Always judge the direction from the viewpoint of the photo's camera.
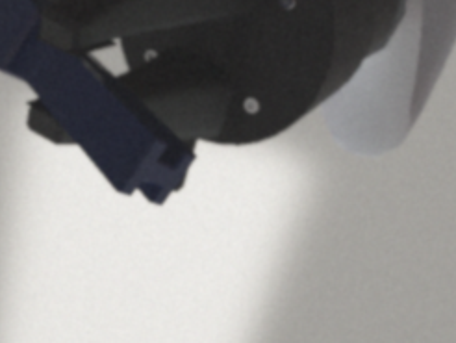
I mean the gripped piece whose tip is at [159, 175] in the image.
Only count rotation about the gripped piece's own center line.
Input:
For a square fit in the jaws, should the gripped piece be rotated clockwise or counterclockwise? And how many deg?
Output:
25° counterclockwise

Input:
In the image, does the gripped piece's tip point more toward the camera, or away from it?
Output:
Toward
